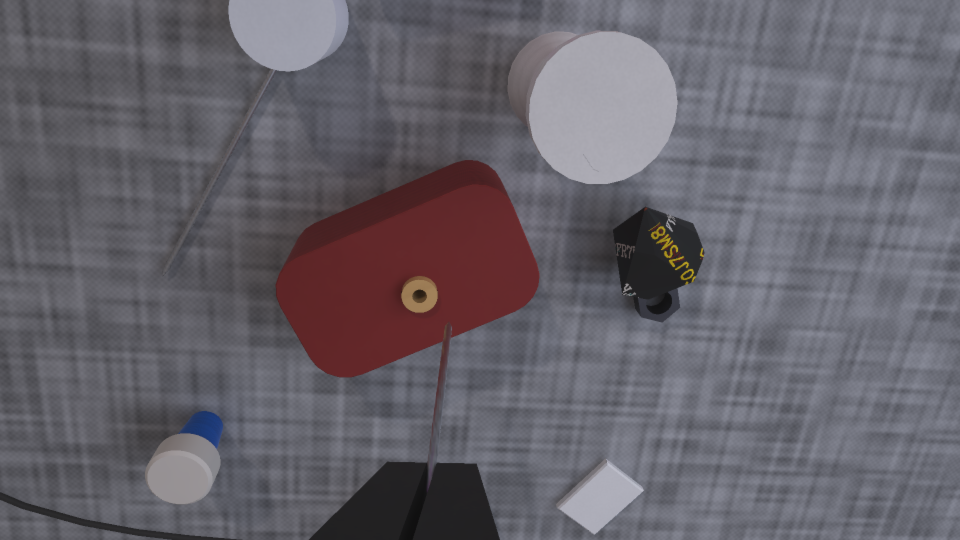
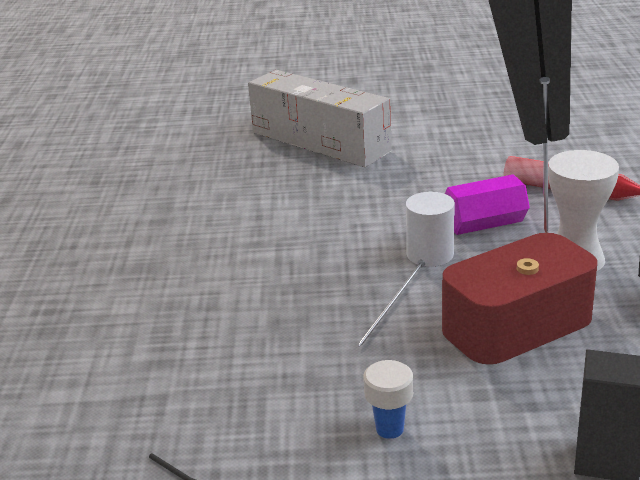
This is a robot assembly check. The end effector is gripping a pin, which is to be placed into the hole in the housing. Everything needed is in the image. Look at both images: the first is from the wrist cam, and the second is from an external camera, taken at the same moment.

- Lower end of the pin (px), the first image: [449, 321]
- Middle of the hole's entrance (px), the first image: [419, 296]
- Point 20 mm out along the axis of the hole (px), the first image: [419, 329]
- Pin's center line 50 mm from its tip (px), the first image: [431, 465]
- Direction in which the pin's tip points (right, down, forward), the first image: [0.03, -0.45, 0.89]
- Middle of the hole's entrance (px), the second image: [527, 264]
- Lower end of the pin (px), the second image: [546, 233]
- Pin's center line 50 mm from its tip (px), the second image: [545, 136]
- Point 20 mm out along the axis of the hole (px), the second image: [530, 224]
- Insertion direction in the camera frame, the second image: [0.06, 0.86, 0.51]
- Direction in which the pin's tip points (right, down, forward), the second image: [0.15, 0.78, 0.60]
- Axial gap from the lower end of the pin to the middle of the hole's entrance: 15 mm
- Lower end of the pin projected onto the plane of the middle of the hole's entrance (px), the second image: [544, 263]
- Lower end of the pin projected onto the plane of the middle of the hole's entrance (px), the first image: [446, 298]
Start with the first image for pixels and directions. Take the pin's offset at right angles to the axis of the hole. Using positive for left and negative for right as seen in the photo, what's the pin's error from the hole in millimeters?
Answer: -7 mm
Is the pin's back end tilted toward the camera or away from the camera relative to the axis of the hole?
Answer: Away
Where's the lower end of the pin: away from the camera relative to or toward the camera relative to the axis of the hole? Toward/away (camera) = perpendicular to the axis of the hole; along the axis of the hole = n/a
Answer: Away
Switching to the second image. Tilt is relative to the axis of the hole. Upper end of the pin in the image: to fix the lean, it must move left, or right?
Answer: right
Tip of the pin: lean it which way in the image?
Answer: Left
